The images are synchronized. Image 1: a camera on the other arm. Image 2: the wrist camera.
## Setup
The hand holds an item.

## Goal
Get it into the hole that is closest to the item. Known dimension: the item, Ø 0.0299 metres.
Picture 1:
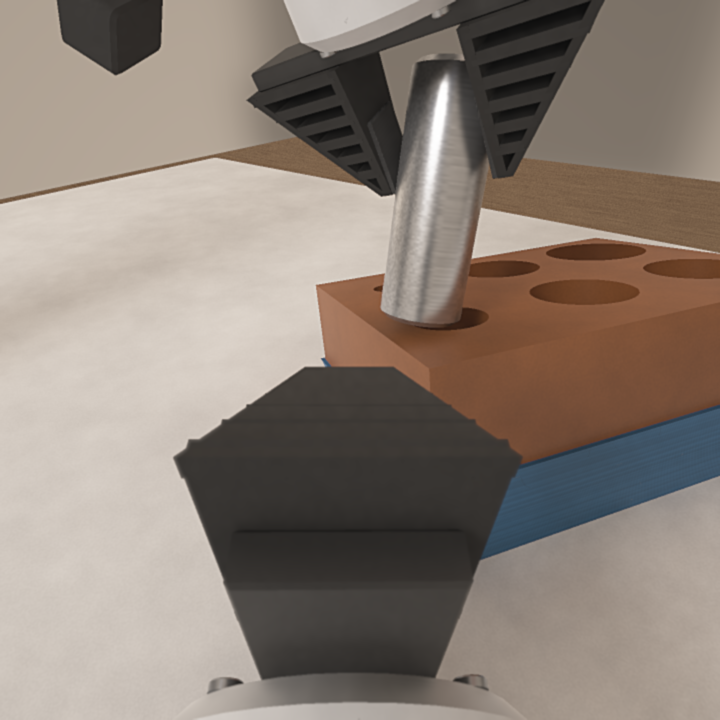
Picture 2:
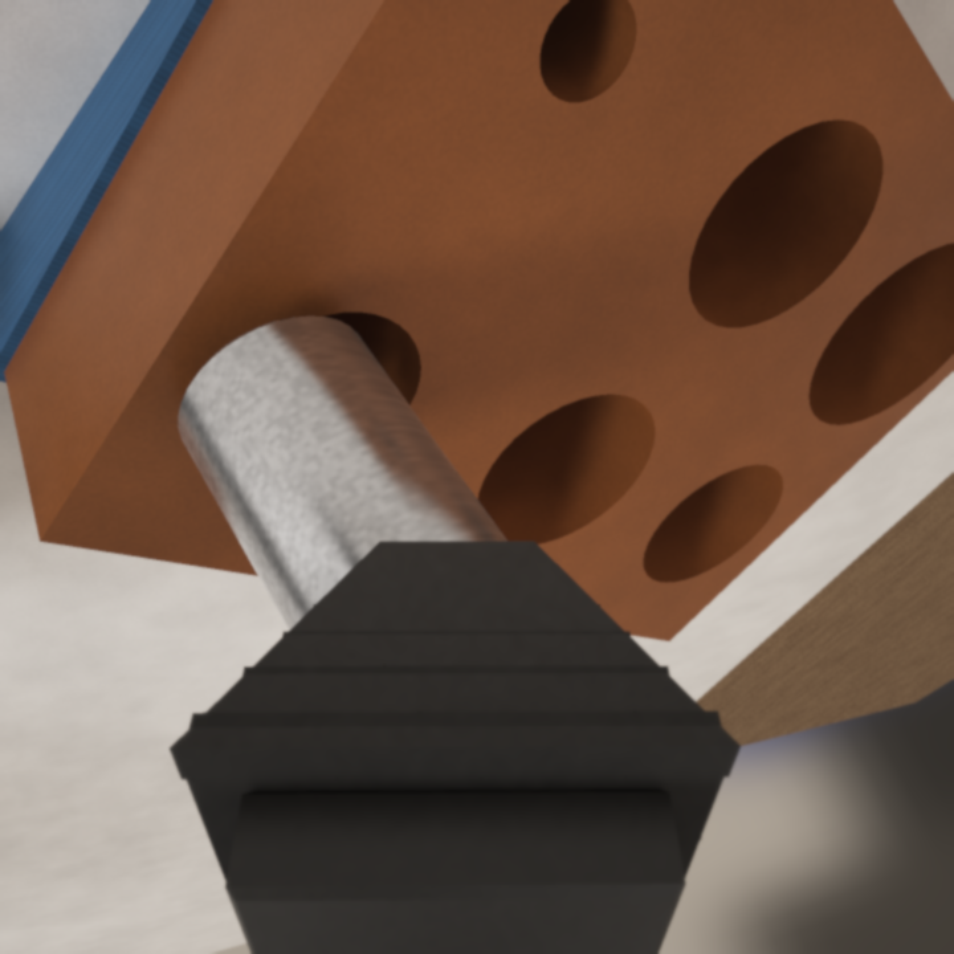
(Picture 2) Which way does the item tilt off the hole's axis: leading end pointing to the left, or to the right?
left

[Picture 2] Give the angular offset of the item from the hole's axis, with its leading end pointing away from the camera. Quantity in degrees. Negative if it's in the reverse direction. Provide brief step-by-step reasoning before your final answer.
If it were straight, the item would be seen about 42° from end-on
It's seen about 53° from end-on
Its back end leans 53 - 42 = 11° further from the camera, so its leading end points nearer to the camera
Answer: -11

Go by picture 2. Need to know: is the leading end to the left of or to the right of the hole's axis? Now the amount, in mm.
left, 8.1 mm

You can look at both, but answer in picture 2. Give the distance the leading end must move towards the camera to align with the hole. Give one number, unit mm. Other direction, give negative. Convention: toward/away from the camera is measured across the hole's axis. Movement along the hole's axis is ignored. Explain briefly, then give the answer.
Picture 2: leading end at [270, 385], hole at [334, 391]
Picture 1: leading end at [419, 317], hole at [448, 317]
Let g be the gap along the axis, d the offset away from picture 2's camera, and s the offset to the right in picture 2
s ≈ -8.1 mm
In picture 2 it looks -5.3 mm out along the axis: 0.7 g + 0.72 d + 0.03 s = -5.3
In picture 1 it looks 0.8 mm out along the axis: 0.96 g - 0.04 d + 0.29 s = 0.8
Solving: g = 2.9 mm, d = -9.8 mm
Answer: -9.8
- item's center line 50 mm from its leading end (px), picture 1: [441, 176]
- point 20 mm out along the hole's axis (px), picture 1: [446, 266]
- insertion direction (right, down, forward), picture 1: [0.10, 0.93, 0.36]
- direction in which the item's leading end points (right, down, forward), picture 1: [-0.11, 0.94, 0.34]
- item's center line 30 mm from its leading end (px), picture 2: [368, 538]
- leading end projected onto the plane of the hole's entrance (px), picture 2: [264, 373]
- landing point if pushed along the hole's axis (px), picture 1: [419, 324]
